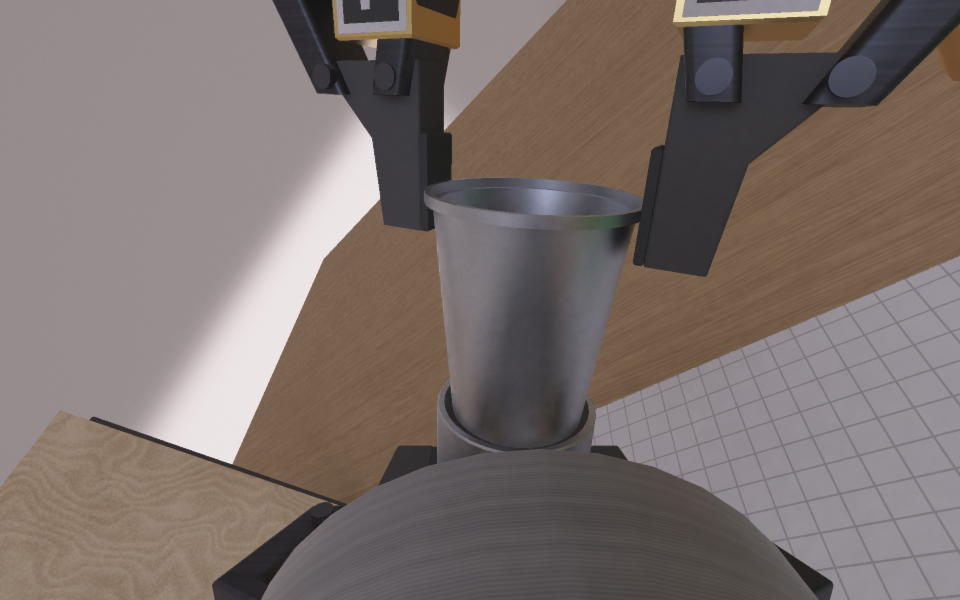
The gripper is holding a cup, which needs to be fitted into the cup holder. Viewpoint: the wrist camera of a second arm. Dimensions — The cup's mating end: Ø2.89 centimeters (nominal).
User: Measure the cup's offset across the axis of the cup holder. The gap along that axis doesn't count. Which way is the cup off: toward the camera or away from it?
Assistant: Toward the camera, 2 mm.
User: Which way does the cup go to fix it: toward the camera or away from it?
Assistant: Away from the camera, 2 mm.
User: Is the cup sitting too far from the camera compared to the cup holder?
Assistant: No
